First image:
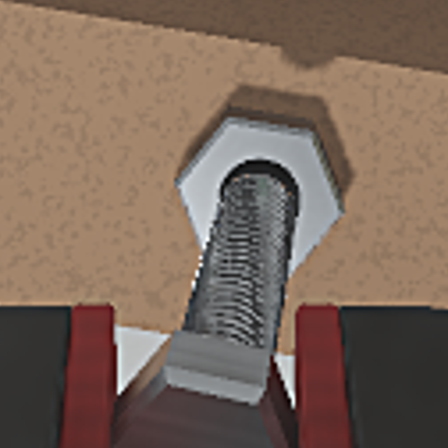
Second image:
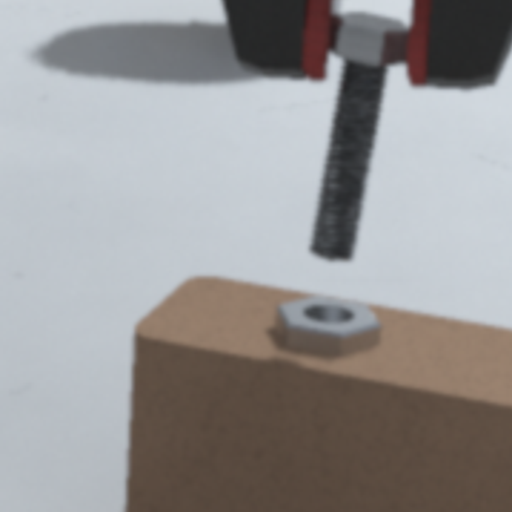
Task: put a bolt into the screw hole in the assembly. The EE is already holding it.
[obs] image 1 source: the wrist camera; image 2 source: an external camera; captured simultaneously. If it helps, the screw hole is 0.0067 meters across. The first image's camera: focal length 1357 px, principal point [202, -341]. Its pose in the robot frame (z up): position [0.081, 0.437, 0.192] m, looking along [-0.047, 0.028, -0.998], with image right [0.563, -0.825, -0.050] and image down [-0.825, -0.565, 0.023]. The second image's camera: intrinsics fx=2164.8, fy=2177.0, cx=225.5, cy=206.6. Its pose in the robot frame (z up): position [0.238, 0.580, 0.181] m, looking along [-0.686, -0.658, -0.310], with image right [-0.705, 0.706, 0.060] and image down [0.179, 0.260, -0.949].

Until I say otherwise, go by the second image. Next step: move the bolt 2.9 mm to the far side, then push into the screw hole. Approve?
No. Tilt the bolt's rear end 5.3° left, pivoting on its tip. Then make that move, and guide it straight in.
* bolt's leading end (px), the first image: [257, 211]
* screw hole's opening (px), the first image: [259, 199]
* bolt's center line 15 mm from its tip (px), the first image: [233, 318]
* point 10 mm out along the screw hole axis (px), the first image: [258, 257]
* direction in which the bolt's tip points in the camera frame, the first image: [0.14, -0.05, 0.99]
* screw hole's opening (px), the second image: [328, 313]
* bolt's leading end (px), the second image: [331, 254]
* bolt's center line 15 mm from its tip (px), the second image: [352, 138]
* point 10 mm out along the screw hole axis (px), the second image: [334, 238]
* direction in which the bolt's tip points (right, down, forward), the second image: [-0.15, 0.94, 0.30]
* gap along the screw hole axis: 8.9 mm
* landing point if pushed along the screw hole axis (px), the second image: [326, 321]
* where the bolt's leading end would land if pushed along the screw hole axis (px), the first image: [258, 163]
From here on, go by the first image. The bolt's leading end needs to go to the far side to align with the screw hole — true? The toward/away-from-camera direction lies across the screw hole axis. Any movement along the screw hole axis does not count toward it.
yes
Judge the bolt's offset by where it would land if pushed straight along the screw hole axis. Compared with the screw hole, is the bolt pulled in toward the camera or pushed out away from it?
Pulled in
